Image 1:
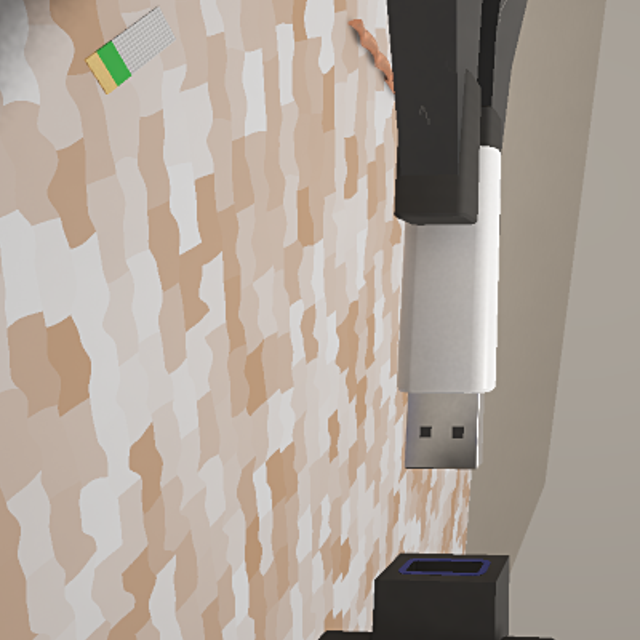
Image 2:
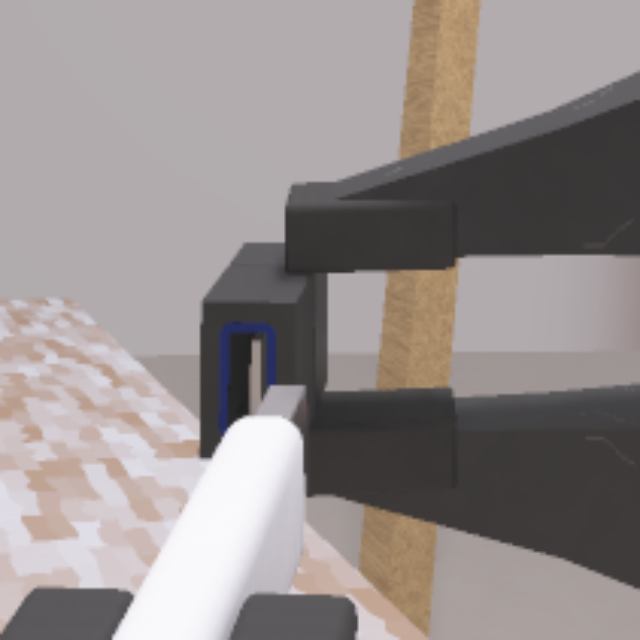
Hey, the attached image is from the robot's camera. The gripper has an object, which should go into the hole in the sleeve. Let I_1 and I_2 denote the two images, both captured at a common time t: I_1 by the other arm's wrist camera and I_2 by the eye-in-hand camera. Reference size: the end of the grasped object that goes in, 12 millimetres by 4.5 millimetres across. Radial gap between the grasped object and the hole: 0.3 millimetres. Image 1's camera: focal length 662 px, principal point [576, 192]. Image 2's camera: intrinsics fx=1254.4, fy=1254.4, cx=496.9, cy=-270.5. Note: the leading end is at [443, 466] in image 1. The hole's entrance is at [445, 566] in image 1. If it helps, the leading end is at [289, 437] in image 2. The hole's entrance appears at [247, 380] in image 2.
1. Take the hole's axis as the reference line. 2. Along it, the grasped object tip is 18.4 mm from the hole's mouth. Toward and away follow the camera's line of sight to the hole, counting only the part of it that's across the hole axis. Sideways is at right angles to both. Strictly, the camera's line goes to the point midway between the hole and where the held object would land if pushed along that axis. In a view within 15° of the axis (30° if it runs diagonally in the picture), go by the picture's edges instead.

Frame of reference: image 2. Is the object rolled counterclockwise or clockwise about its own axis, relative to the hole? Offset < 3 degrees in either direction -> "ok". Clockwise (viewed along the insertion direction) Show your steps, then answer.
Across its leading end, its midline runs from [270, 437] to [308, 437]
Matched to the hole, that would run from [270, 436] to [308, 437]
So it's rolled about 1° counterclockwise
So: ok
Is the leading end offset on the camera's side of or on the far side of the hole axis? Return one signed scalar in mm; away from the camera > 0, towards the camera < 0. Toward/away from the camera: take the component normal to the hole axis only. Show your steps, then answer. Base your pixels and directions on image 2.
Image 2: leading end at [289, 437], hole at [247, 380]
Image 1: leading end at [443, 466], hole at [445, 566]
Let g be the gap along the axis, d the offset away from image 2's camera, and s the offset to the right in image 2
s ≈ 7.7 mm
In image 2 it looks 2.7 mm out along the axis: 0.45 g + 0.89 d - 0.04 s = 2.7
In image 1 it looks 14.4 mm out along the axis: 0.95 g + 0.21 d - 0.23 s = 14.4
Solving: g = 18.3 mm, d = -5.9 mm
So: -5.9
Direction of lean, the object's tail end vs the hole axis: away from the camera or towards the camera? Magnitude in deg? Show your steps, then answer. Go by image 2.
If it were straight, the object would be seen about 28° from end-on
It's seen about 27° from end-on
Its tail end leans 28 - 27 = 1° towards the camera, so its leading end points away from the camera
So: towards, 1 degree
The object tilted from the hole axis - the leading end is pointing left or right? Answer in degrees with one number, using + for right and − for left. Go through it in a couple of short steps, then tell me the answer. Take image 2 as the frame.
Leading end at [289, 437]
30 mm back along its center line: [219, 592]
If it were straight, that would be at [219, 594]
The difference has a component of 0.9 px left
At about 10.76 px/mm, that's 0.9 / 10.76 = 0.1 mm
Its tail end leans asin(0.1 / 30) = 0° that way
So: 0
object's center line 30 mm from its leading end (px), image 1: [450, 282]
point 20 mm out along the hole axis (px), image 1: [449, 445]
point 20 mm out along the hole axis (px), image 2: [204, 457]
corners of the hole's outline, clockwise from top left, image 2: [228, 331], [267, 331], [266, 430], [227, 430]
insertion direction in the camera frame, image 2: [0.05, 0.07, 1.00]
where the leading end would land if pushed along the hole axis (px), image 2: [319, 368]
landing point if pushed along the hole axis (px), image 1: [439, 589]
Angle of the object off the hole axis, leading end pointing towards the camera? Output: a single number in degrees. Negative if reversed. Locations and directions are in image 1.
0
